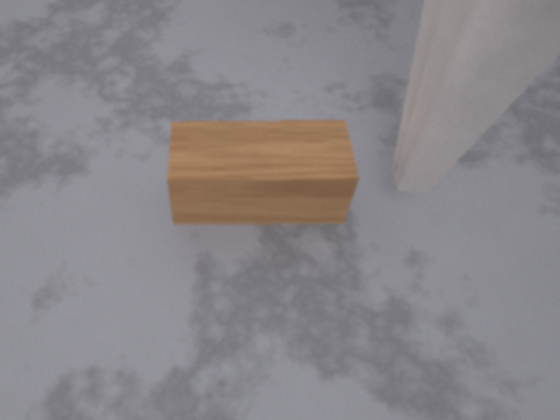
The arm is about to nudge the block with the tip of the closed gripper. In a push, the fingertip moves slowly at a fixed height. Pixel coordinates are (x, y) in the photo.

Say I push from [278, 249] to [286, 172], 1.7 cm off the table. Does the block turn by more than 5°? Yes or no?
Yes
